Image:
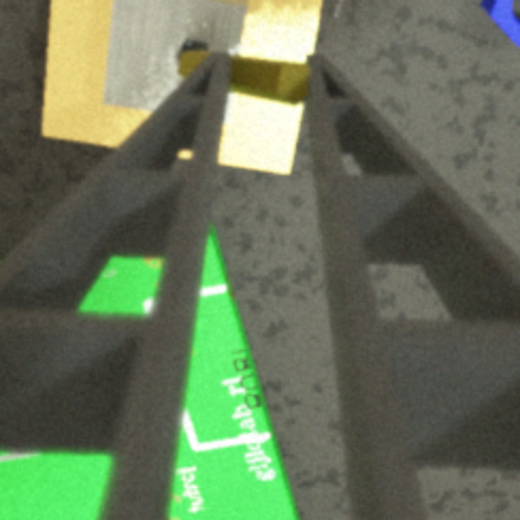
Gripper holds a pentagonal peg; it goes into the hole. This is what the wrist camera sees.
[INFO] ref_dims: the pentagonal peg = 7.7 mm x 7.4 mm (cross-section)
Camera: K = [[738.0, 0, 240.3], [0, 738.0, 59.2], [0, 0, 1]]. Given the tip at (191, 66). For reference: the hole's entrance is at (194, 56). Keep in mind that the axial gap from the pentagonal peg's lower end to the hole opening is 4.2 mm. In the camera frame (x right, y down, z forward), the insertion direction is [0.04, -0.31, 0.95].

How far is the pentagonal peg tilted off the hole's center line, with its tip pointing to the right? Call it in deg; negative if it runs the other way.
-24
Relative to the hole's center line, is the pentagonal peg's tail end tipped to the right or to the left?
right
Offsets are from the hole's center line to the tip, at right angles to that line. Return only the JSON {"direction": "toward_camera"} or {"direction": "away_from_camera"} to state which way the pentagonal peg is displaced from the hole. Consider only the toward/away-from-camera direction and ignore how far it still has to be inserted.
{"direction": "away_from_camera"}
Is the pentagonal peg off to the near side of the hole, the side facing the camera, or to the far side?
far
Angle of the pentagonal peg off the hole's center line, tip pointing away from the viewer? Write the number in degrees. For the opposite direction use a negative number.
23
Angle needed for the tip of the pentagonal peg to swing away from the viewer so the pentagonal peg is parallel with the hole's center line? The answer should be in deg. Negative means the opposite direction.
-23
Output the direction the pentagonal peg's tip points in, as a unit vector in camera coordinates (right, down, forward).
[-0.46, -0.06, 0.88]
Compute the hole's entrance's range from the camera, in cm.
16.5 cm
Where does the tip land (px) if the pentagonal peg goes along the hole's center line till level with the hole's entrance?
(193, 60)
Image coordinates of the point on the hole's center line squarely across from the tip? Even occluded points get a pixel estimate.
(192, 62)
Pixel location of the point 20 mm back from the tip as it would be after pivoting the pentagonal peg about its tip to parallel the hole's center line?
(180, 99)
